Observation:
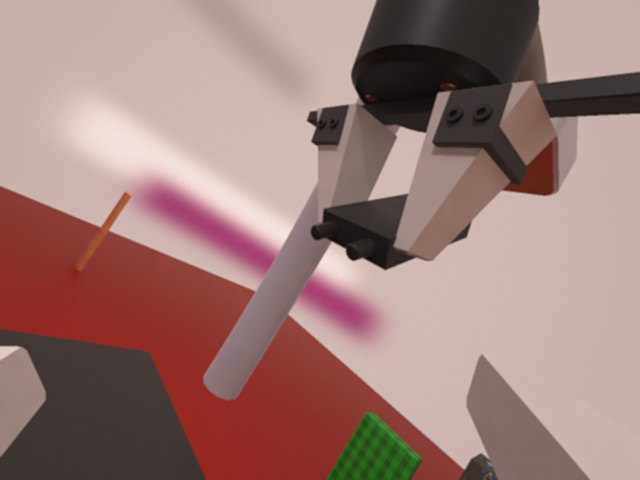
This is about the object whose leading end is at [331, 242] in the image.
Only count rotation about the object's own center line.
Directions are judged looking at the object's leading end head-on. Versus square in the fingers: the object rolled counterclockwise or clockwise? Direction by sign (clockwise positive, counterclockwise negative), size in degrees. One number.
+7
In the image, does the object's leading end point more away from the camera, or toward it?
Toward
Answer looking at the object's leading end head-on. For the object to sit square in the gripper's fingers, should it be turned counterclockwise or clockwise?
Counterclockwise
